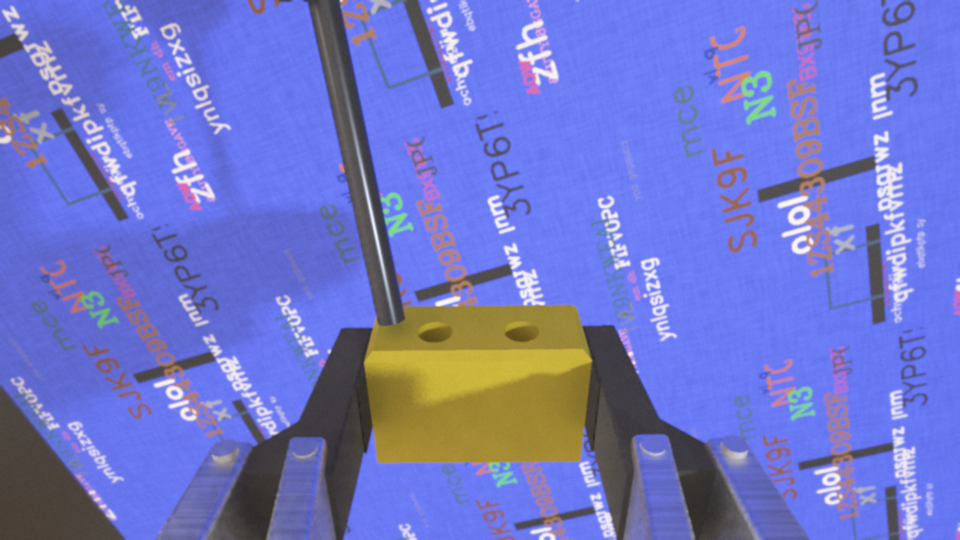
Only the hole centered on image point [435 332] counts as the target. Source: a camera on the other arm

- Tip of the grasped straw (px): [391, 320]
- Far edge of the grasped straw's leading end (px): [392, 316]
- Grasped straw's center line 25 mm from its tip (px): [370, 219]
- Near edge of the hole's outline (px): [436, 342]
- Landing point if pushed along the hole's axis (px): [392, 332]
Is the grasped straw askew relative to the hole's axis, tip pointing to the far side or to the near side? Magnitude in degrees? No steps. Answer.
17° to the near side
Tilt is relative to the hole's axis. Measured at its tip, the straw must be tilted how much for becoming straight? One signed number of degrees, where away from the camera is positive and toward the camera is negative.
+17°
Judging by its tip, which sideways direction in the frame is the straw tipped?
Right
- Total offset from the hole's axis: 10 mm
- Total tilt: 19°
